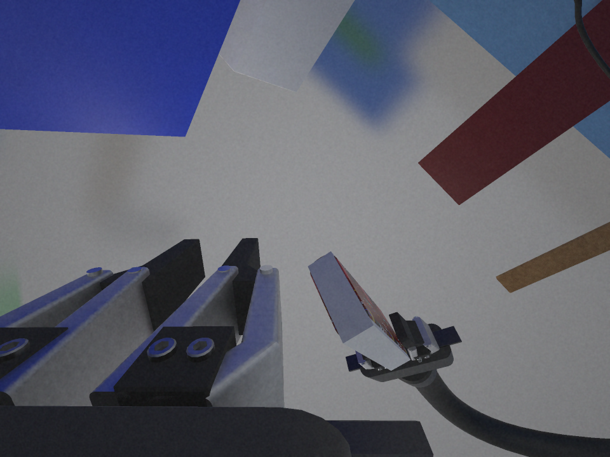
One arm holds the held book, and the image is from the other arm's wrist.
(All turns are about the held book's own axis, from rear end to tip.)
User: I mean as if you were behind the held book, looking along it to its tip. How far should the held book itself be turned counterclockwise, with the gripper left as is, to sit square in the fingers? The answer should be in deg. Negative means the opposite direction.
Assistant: 13
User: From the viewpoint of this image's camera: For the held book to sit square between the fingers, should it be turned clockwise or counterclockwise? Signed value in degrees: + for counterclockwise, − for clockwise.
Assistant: -13
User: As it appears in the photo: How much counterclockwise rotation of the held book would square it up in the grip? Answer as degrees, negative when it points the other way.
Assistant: -13
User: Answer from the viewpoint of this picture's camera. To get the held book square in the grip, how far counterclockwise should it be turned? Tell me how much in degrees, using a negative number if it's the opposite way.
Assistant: -13
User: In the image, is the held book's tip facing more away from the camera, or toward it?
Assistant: Toward
